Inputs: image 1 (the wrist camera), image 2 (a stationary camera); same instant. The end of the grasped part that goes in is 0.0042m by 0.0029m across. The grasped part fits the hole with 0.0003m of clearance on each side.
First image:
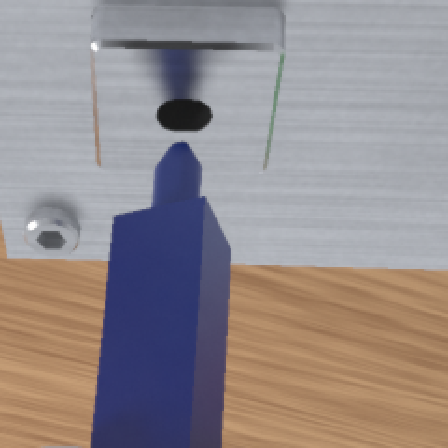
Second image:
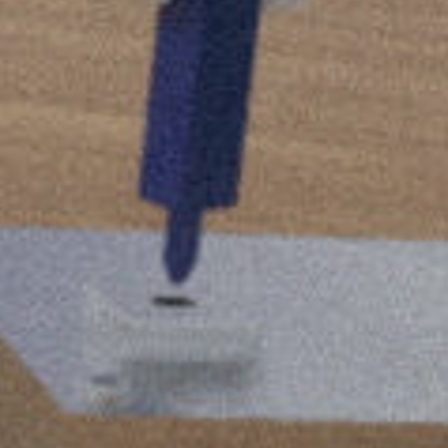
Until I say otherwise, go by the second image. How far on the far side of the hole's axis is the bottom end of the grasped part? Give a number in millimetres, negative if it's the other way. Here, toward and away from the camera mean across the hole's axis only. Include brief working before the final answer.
The second image: tip at (177, 283), hole at (173, 301)
The first image: tip at (179, 146), hole at (184, 115)
Let g be the gap along the axis, d the offset away from the second image's camera, and s the offset to the right in the second image
s ≈ 0.1 mm
In the second image it looks 2.0 mm out along the axis: 0.96 g + 0.28 d = 2.0
In the first image it looks 2.5 mm out along the axis: 0.71 g - 0.66 d + 0.26 s = 2.5
Solving: g = 2.4 mm, d = -1.1 mm
=> -1.1
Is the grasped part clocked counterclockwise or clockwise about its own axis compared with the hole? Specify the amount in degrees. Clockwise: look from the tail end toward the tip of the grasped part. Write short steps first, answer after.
Across its tip, its midline runs from (171, 284) to (183, 282)
Matched to the hole, that would run from (169, 283) to (184, 283)
So it's rolled about 22° counterclockwise
=> Counterclockwise, 22 degrees
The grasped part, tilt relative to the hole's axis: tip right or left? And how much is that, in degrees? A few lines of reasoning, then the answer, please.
Tip at (177, 283)
20 mm back along its center line: (198, 101)
If it were straight, that would be at (203, 100)
The difference has a component of 5.0 px left
At about 9.6 px/mm, that's 5.0 / 9.6 = 0.5 mm
Its tail end leans asin(0.5 / 20) = 1° that way, so its tip points right
=> Right, 1 degree
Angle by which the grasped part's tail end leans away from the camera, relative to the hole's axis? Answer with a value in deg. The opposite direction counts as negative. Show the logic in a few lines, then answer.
If it were straight, the grasped part would be seen about 74° from end-on
It's seen about 72° from end-on
Its tail end leans 74 - 72 = 2° toward the camera, so its tip points away from the camera
=> -2
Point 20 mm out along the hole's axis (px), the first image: (178, 310)
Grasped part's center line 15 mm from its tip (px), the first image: (169, 293)
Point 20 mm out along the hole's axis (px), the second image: (199, 120)
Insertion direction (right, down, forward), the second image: [-0.10, 0.92, 0.37]
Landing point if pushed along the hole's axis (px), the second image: (174, 304)
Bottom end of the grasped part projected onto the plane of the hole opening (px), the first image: (180, 125)
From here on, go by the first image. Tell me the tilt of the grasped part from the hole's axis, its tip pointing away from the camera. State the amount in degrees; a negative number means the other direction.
-1
